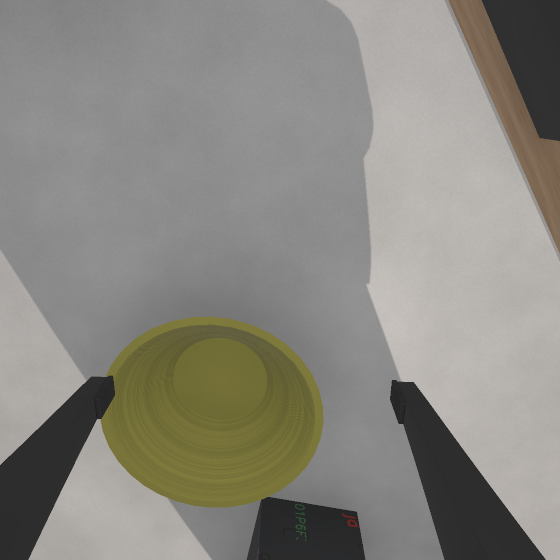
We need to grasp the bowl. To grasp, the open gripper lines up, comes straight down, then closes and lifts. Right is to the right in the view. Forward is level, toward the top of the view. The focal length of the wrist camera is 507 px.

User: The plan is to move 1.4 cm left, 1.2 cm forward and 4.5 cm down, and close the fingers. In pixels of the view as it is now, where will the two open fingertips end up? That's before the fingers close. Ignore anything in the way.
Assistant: (111, 308) and (340, 311)

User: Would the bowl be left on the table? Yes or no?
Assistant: Yes
